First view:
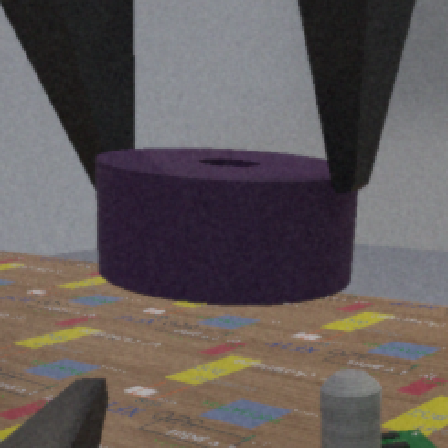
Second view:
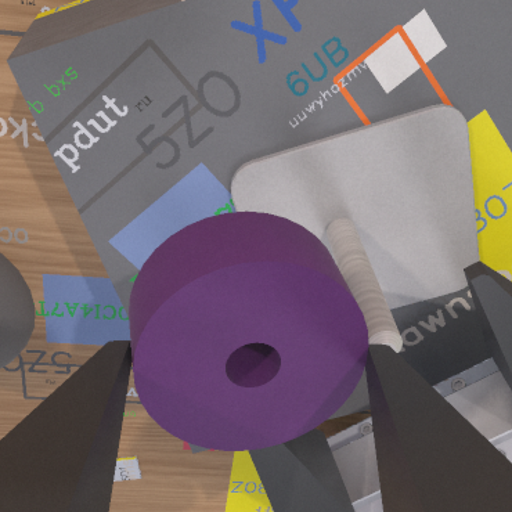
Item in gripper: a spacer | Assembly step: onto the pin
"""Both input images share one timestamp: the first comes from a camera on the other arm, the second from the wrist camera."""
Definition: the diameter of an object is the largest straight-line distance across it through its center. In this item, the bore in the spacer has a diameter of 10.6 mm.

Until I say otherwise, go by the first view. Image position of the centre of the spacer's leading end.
(225, 272)

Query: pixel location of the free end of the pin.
(350, 374)

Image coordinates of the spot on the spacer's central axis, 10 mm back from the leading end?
(227, 215)

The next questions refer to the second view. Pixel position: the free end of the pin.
(385, 351)

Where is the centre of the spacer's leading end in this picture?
(236, 309)

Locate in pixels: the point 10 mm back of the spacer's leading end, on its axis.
(245, 337)

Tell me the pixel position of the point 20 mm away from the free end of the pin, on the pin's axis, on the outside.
(407, 407)

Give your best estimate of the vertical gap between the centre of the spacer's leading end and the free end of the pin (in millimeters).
8.8 mm

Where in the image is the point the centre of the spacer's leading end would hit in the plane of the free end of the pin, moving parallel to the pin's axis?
(234, 286)

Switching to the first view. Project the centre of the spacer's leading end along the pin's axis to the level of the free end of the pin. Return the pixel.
(228, 321)

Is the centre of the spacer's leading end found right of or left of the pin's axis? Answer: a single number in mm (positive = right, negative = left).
-19.2

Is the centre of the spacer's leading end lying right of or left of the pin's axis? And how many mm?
Left, 19.2 mm

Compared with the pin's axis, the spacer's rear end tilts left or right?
Right

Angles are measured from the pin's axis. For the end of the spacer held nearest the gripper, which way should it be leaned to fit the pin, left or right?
left

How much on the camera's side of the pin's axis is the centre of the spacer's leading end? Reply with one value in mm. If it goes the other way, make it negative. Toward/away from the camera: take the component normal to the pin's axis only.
-35.8

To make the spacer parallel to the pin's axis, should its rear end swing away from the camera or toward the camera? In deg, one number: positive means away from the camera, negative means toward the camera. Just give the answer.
3

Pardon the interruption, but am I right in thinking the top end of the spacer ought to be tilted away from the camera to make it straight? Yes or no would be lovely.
Yes
